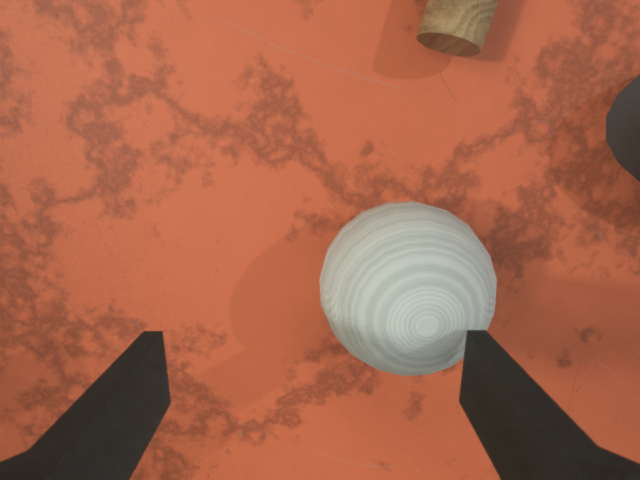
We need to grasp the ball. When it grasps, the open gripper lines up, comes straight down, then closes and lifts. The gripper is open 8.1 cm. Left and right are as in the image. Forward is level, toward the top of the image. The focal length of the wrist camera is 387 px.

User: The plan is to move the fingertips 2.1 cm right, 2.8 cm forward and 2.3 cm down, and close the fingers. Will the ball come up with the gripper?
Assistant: Yes.

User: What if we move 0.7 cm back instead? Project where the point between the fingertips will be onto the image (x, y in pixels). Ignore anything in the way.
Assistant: (315, 389)

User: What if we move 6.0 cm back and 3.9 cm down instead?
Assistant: (315, 439)
